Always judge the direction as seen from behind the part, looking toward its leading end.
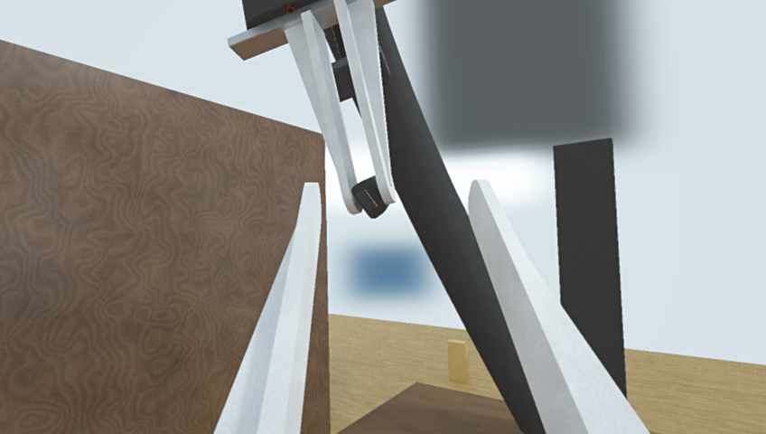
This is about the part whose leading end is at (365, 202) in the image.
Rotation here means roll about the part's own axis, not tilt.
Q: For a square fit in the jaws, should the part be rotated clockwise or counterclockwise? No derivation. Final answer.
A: Counterclockwise
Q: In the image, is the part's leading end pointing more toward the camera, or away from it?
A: Toward
